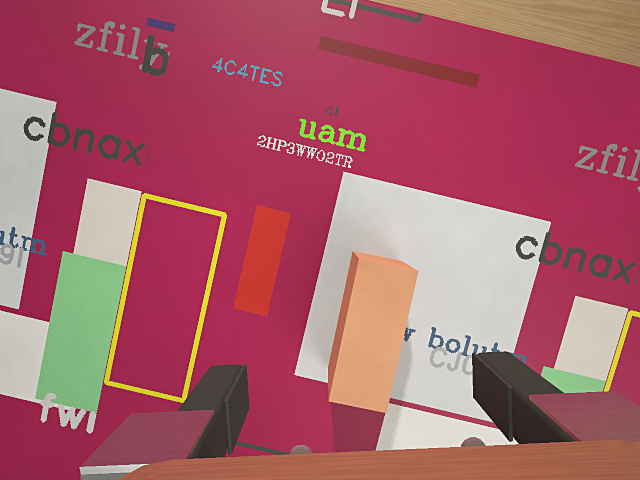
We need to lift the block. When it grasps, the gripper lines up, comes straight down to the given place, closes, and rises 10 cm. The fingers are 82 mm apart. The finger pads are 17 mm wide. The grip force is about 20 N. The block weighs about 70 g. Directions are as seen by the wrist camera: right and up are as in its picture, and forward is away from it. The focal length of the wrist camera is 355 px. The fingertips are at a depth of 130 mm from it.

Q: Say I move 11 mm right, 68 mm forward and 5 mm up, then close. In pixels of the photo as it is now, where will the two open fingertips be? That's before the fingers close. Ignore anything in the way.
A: (291, 327) and (438, 319)

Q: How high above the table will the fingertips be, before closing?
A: 11 mm

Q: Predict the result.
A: It's held firmly, and lifts cleanly.
